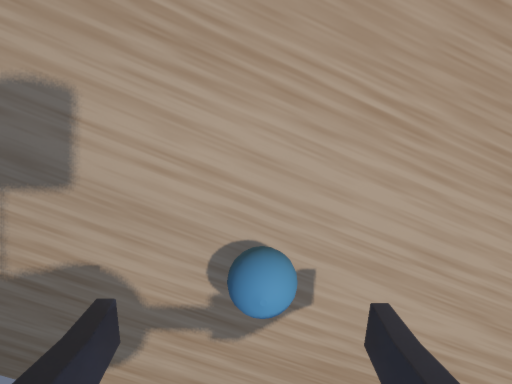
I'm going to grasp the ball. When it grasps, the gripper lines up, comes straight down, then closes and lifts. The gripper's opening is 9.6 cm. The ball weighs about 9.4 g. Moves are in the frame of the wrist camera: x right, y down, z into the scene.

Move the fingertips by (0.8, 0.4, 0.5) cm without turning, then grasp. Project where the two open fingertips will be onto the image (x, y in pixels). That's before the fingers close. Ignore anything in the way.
(144, 327) and (383, 330)

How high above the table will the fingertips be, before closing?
3.4 cm

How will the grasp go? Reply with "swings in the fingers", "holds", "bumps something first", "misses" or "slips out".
misses

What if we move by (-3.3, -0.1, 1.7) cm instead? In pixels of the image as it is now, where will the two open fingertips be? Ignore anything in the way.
(57, 304) and (279, 307)

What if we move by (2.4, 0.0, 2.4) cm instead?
(193, 301) and (403, 304)

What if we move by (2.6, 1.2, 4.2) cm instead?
(204, 312) and (391, 315)

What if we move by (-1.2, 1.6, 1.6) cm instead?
(106, 344) and (328, 347)
